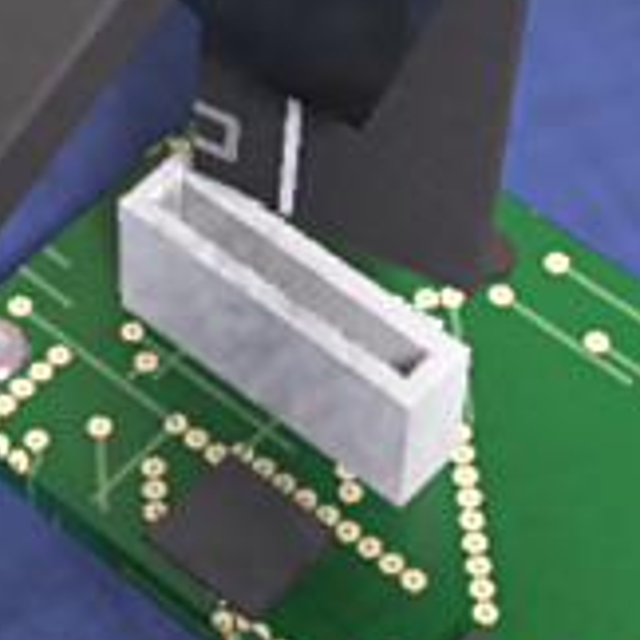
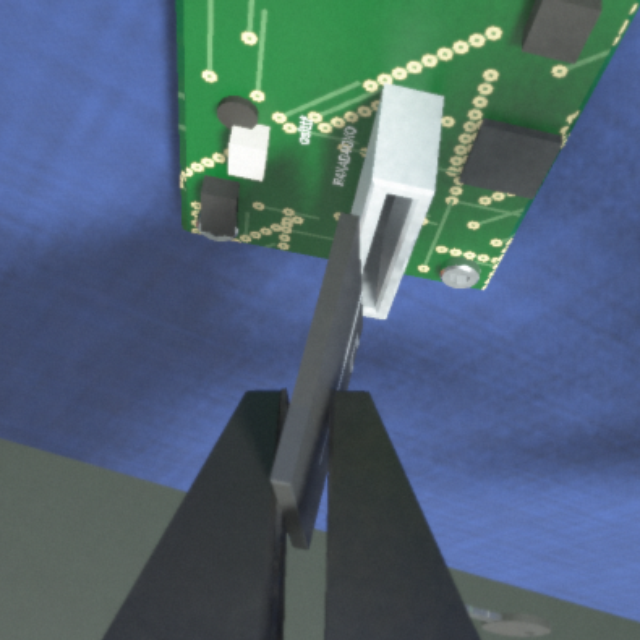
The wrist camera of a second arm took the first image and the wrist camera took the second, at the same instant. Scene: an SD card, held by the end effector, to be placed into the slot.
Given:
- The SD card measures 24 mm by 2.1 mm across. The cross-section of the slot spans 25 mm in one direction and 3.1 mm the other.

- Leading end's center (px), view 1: [335, 227]
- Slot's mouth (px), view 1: [290, 270]
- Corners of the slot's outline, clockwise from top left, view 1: [154, 196], [181, 173], [432, 348], [405, 373]
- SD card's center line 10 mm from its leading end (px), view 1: [345, 133]
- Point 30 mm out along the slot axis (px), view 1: [301, 5]
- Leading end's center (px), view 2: [353, 273]
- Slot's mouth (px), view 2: [379, 259]
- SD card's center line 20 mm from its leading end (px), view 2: [316, 421]
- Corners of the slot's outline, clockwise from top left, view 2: [386, 195], [413, 201], [374, 311], [351, 307]
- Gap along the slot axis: 4 mm
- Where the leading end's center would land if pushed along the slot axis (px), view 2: [356, 247]
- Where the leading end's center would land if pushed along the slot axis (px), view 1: [333, 257]

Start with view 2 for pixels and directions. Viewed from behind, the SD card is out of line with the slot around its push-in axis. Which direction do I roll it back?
Clockwise

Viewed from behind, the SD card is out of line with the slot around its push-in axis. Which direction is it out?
Counterclockwise

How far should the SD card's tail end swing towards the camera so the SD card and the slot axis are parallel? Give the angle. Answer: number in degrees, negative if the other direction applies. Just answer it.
1

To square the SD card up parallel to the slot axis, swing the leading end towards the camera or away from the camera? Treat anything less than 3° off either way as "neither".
neither

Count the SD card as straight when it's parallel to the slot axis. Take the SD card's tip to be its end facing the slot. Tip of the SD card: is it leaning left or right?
Right.

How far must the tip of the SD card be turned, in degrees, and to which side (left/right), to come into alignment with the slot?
6 degrees, left

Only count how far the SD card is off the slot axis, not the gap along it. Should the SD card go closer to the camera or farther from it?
Farther

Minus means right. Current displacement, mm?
3 mm

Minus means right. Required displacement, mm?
-3 mm

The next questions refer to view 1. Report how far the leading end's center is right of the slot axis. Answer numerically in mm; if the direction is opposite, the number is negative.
3

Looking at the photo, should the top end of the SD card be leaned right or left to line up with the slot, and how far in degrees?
Left, 2°

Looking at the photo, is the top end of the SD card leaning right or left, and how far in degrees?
Right, 2°

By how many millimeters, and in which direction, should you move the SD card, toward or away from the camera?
2 mm toward the camera

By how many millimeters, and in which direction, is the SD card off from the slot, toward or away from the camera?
2 mm away from the camera
